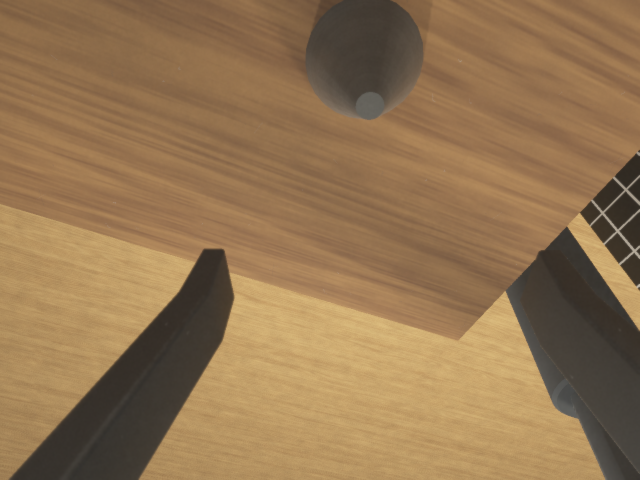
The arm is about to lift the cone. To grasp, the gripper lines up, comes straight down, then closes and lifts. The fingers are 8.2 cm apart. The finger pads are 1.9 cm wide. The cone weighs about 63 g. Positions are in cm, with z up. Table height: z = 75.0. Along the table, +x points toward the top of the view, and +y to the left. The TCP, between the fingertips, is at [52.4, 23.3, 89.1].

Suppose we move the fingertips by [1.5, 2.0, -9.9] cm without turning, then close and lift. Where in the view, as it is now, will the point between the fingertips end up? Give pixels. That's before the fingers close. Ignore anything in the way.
[318, 95]

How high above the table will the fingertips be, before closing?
4.2 cm

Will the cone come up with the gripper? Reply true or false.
true

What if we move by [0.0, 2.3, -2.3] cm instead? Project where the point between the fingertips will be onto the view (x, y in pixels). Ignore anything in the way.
[298, 224]

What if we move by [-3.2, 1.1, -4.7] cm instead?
[336, 253]
